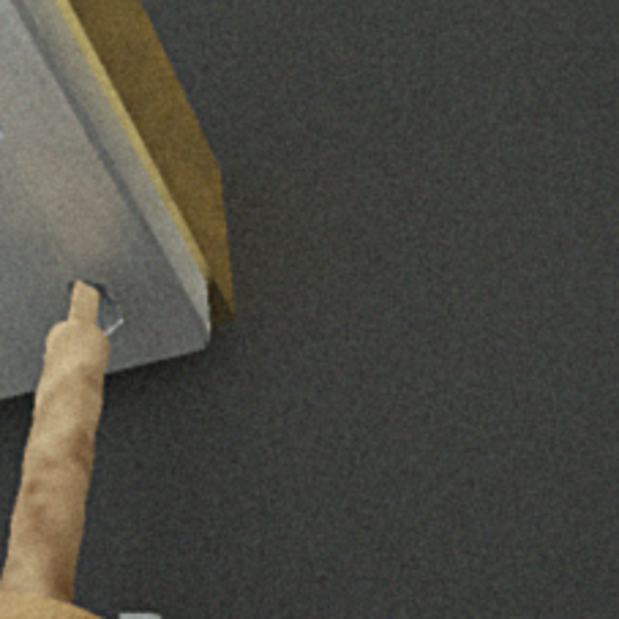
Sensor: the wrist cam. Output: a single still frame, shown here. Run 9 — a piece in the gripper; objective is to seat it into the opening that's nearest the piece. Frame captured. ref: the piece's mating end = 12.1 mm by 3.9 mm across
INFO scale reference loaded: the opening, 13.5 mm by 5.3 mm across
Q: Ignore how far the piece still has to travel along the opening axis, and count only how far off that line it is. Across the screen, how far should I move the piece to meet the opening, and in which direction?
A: 2 mm to the right
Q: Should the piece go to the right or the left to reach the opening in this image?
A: The right
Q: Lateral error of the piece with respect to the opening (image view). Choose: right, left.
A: Left
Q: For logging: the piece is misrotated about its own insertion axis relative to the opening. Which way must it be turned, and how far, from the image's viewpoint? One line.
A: counterclockwise 29 degrees
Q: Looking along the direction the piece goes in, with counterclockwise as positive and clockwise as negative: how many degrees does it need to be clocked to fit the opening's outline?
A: 29°
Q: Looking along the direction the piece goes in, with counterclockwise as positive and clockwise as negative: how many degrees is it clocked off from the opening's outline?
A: -29°
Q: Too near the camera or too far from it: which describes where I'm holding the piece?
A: Too near the camera.
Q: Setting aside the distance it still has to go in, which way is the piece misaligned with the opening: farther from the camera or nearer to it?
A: Nearer
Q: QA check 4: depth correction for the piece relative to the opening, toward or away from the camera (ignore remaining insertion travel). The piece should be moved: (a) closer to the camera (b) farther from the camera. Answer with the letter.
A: b
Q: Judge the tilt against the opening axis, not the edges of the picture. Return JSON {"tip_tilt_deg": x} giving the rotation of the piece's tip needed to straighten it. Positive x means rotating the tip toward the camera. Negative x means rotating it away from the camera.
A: {"tip_tilt_deg": -5}
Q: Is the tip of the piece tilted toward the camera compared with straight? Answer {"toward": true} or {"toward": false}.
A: {"toward": true}
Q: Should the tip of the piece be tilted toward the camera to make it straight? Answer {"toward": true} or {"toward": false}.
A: {"toward": false}
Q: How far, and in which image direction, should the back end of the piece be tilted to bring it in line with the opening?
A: 7° to the right
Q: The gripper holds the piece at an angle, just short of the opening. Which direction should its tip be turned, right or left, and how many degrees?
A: Left, 7 degrees
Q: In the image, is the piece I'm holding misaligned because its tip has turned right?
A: Yes
